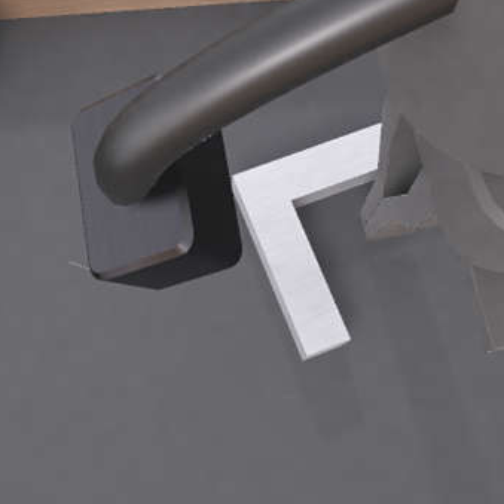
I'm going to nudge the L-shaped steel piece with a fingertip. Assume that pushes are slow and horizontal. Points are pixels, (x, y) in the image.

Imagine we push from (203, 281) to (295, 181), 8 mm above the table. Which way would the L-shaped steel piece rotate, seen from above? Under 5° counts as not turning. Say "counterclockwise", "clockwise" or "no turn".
clockwise
